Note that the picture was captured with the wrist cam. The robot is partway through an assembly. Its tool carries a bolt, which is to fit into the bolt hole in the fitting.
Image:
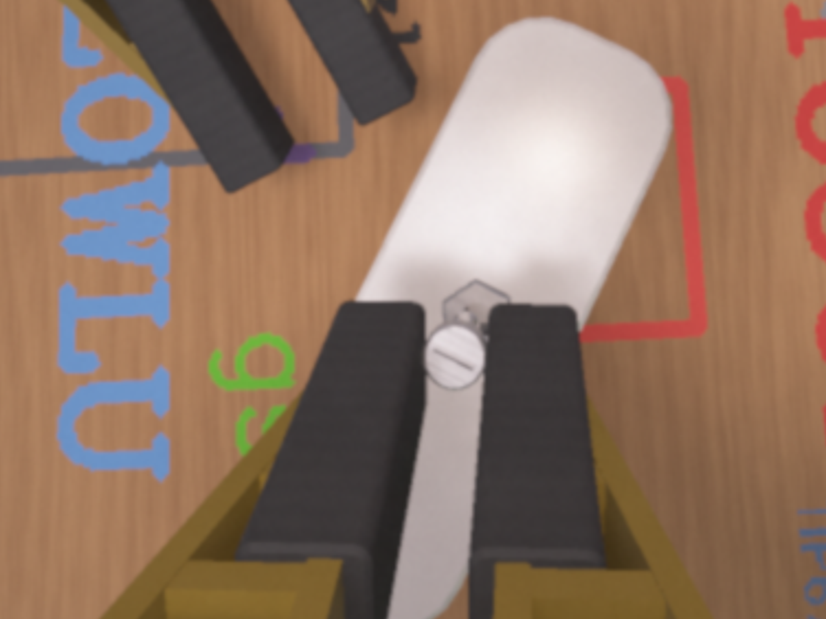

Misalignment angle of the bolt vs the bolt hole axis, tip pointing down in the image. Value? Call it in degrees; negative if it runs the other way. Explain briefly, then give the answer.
Tip at [465, 325]
20 mm back along its center line: [455, 354]
If it were straight, that would be at [449, 356]
The difference has a component of 2.4 px up in the image
At about 8.71 px/mm, that's 2.4 / 8.71 = 0.3 mm
Its tail end leans asin(0.3 / 20) = 1° that way, so its tip points down in the image
Answer: 1
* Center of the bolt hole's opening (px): [477, 320]
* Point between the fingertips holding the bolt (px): [457, 357]
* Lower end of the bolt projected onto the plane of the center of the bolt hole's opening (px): [470, 316]
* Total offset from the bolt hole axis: 1.2 mm
